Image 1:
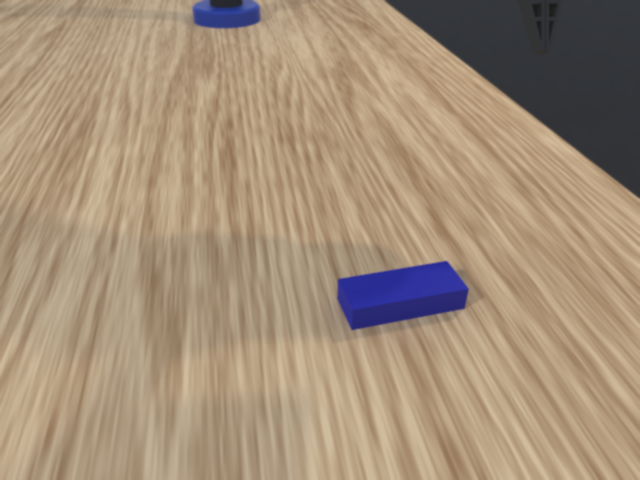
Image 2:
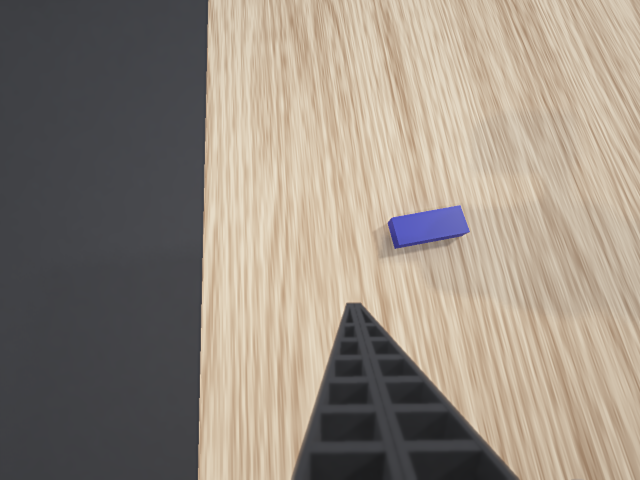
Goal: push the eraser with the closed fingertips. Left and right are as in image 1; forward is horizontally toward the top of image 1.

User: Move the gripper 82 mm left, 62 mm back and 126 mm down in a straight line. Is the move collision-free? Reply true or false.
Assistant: false
